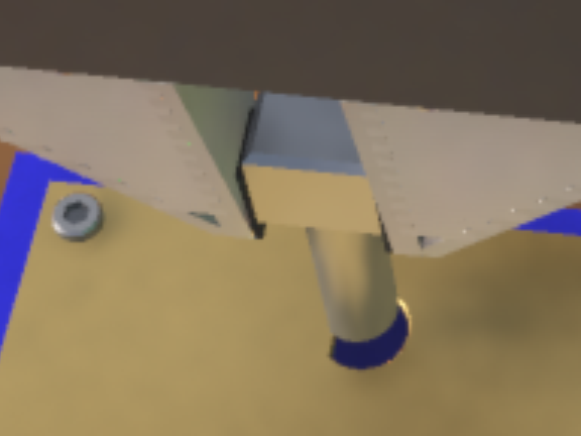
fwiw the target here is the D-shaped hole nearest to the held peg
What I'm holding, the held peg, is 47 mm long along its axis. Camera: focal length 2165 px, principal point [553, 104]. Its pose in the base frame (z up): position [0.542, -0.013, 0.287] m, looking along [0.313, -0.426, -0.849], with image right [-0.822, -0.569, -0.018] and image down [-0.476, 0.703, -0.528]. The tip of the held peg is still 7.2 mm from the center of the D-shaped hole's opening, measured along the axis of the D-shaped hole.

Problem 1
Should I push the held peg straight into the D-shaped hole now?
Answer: Yes. It's lined up and straight, so guide it straight in.

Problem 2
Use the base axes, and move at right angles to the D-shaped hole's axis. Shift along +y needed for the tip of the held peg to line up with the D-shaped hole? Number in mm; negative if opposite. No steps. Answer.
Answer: -0.4

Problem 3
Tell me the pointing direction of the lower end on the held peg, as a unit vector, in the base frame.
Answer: [0.00, 0.00, -1.00]

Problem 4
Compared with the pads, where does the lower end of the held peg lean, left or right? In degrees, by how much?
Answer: 0°

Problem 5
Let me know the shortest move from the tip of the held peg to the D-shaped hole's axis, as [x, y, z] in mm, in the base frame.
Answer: [0.2, -0.4, 0.0]

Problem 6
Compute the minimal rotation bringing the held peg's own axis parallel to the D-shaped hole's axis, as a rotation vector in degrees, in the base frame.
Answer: [0, 0, 0]
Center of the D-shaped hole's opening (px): [364, 327]
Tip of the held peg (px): [358, 305]
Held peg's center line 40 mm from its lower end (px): [324, 143]
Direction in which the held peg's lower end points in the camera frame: [0.02, 0.53, 0.85]
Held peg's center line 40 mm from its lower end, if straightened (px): [324, 144]
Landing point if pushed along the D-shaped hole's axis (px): [364, 330]
